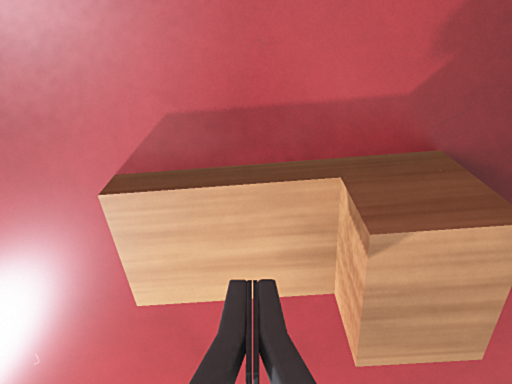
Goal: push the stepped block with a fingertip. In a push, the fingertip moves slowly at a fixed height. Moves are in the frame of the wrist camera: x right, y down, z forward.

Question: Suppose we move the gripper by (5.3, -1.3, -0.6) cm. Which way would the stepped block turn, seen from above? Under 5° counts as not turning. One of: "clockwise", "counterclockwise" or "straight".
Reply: clockwise
